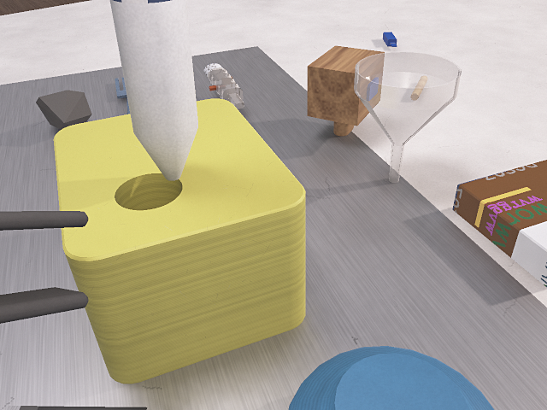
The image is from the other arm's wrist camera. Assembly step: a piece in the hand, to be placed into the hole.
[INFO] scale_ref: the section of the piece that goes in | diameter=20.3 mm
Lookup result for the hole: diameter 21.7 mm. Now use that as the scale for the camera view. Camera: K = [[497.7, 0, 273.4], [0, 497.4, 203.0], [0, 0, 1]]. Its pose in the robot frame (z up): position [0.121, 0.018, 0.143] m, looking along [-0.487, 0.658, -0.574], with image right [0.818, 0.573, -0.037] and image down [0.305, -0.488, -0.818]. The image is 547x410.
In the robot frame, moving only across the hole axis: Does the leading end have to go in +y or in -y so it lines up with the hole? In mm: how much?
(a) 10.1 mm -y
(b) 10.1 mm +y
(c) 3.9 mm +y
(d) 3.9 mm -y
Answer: a
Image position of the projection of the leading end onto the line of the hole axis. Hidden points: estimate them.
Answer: (148, 190)
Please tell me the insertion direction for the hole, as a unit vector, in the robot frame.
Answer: [0.00, 0.00, -1.00]
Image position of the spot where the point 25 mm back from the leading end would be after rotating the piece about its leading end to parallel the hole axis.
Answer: (160, 107)
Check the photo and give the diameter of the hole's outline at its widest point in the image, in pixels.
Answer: 69 px
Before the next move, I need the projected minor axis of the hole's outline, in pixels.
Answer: 35 px
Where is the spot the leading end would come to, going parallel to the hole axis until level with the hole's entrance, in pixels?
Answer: (173, 177)
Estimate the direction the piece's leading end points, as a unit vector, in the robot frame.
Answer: [-0.02, -0.03, -1.00]
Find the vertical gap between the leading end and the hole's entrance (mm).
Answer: 0.2 mm
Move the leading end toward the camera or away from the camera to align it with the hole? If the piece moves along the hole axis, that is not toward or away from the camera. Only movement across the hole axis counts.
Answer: Toward
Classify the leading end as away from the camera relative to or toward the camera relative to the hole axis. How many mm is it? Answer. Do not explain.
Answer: Away, 5.6 mm
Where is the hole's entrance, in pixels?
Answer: (148, 190)
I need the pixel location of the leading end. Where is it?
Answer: (173, 176)
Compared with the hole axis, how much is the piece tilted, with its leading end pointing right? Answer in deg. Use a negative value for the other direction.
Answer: -2
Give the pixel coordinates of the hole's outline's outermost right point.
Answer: (182, 184)
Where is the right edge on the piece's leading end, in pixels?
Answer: (180, 175)
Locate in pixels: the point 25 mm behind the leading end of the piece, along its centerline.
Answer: (163, 107)
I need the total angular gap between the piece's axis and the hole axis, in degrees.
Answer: 2 degrees
